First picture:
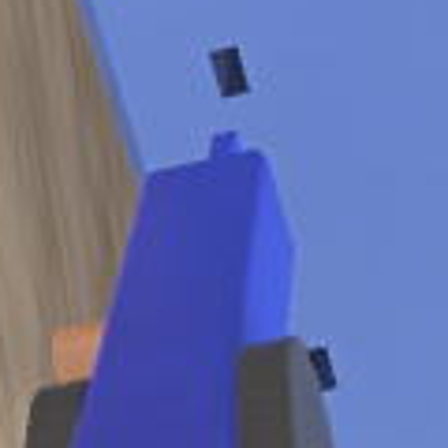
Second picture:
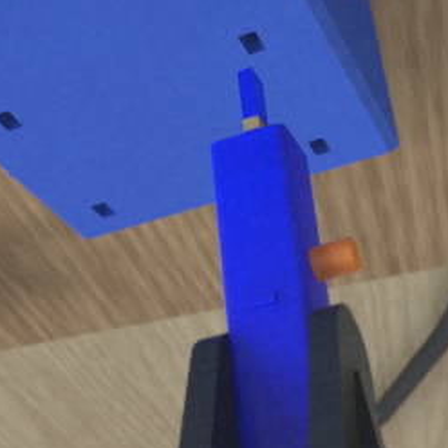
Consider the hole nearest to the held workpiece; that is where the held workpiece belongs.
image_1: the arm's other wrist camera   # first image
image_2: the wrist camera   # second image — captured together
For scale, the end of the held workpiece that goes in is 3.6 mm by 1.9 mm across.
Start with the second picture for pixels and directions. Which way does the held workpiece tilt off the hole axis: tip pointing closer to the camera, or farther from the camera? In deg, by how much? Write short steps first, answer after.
Tip at [249, 76]
30 mm back along its center line: [278, 300]
If it were straight, that would be at [277, 302]
The difference has a component of 2.2 px closer to the camera
At about 4.06 px/mm, that's 2.2 / 4.06 = 0.5 mm
Its back end leans asin(0.5 / 30) = 1° that way, so its tip points farther from the camera
Answer: 1 degree farther
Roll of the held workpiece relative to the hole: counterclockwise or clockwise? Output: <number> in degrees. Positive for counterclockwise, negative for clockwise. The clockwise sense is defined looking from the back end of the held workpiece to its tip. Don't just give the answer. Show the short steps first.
Across its tip, its midline runs from [242, 79] to [257, 74]
Matched to the hole, that would run from [242, 79] to [257, 74]
So it's rolled about 0°
Answer: 0
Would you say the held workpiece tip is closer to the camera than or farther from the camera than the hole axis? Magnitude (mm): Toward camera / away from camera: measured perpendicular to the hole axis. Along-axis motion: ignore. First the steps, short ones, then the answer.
The second picture: tip at [249, 76], hole at [252, 43]
The first picture: tip at [231, 152], hole at [229, 72]
Let g be the gap along the axis, d the offset away from the second picture's camera, and s the offset to the right in the second picture
s ≈ -0.8 mm
In the second picture it looks 4.0 mm out along the axis: 0.79 g + 0.62 d = 4.0
In the first picture it looks 6.0 mm out along the axis: 0.37 g - 0.92 d + 0.16 s = 6.0
Solving: g = 7.8 mm, d = -3.5 mm
Answer: 3.5 mm closer
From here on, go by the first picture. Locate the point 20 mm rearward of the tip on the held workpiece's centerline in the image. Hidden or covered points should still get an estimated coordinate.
[208, 277]
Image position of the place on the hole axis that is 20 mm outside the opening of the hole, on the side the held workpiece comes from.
[208, 176]
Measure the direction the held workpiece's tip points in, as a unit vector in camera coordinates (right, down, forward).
[0.10, -0.34, 0.93]
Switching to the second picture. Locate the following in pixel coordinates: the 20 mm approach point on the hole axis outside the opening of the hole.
[269, 176]
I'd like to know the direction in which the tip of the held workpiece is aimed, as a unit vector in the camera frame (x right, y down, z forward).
[-0.12, -0.80, 0.58]
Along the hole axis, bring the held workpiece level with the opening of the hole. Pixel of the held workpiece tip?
[243, 26]
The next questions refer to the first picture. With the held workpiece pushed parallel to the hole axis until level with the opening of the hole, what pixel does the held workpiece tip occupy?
[238, 113]
